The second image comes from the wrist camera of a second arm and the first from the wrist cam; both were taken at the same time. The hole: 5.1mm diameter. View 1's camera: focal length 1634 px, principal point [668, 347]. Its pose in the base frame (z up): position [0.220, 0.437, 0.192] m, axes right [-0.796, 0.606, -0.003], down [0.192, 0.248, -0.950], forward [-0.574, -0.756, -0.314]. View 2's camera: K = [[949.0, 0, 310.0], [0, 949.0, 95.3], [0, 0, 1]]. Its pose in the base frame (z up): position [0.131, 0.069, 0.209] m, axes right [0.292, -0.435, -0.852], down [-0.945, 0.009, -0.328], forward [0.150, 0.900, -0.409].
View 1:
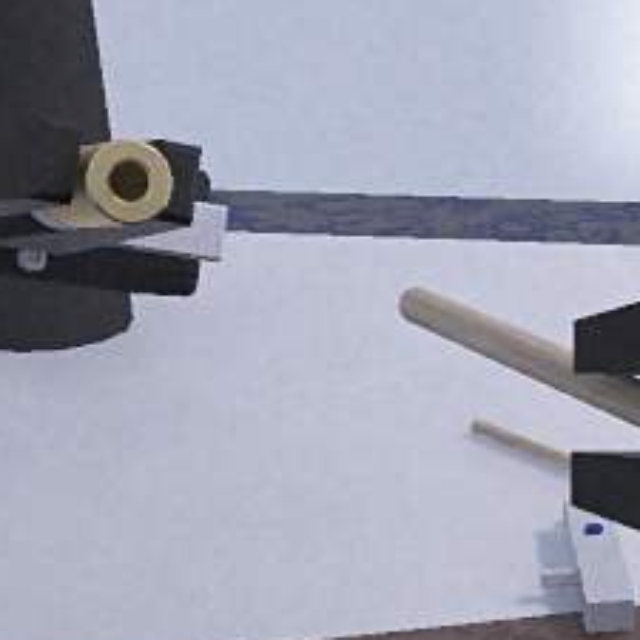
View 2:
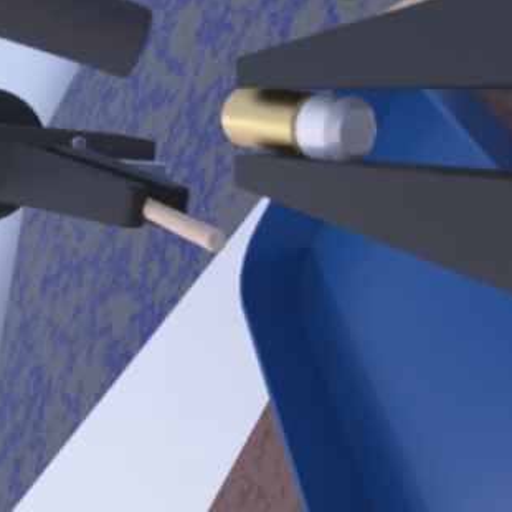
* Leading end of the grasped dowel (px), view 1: [414, 303]
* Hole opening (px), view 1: [130, 181]
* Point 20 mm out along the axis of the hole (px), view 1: [186, 174]
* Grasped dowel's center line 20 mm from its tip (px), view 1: [492, 338]
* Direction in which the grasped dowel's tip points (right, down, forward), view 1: [-0.57, -0.22, 0.79]
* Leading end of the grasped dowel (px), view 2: [217, 241]
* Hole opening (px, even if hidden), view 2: [246, 115]
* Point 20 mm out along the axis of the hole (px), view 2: [191, 108]
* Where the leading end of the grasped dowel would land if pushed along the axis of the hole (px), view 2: [288, 266]
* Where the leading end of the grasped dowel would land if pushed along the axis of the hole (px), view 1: [327, 300]
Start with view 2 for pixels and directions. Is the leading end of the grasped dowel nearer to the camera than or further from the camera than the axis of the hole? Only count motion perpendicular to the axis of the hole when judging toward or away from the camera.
Further
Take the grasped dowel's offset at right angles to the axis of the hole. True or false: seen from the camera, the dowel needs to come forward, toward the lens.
True
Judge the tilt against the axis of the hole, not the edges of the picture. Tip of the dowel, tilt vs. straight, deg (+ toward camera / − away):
10°
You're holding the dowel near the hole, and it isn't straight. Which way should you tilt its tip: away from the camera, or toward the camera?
away
